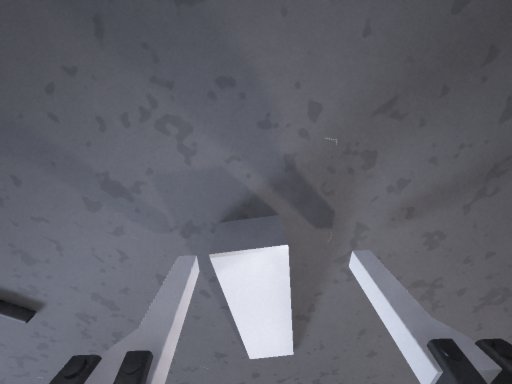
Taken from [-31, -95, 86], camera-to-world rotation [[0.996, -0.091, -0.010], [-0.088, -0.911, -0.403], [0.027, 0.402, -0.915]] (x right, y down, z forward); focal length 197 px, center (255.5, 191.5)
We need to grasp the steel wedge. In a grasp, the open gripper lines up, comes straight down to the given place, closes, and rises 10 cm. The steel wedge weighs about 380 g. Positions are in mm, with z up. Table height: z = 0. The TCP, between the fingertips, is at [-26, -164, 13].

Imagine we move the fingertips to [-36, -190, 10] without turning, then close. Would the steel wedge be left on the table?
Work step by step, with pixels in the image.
Open fingertips: [192, 298] and [325, 294]
Their height above the table: 10 mm
Way in: clear.
The fingers overlap it by 7 mm from their tips.
Width at the pads: 32 mm
Once gripped, the pads press on it about 5° from head-on.
Weight: about 380 g
Center of mass: [259, 292], 1 mm horizontally from the middle of where it's gripped
The pads can hold that.
Answer: No.

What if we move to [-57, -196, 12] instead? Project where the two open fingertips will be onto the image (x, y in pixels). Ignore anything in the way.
[154, 313] and [287, 308]

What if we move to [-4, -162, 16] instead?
[243, 261] and [401, 256]

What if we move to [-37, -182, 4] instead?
[189, 277] and [319, 273]

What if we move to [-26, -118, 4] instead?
[180, 165] and [352, 162]

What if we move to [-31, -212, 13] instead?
[207, 328] and [334, 323]
